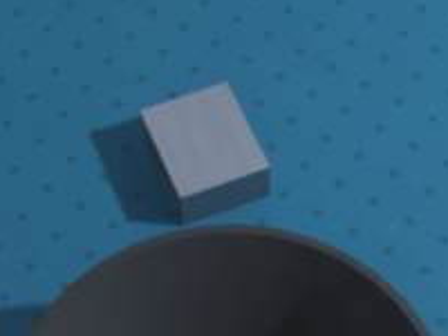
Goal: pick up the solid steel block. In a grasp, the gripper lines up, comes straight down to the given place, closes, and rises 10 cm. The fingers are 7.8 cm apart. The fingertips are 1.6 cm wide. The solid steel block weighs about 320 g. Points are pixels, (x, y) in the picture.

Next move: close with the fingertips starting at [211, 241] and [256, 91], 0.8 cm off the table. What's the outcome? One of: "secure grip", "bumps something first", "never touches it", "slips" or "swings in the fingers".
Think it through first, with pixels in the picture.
Way in: clear.
The fingers overlap it by 1.4 cm from their tips.
They meet a corner or a slope.
That's too steep for friction to hold.
Answer: slips
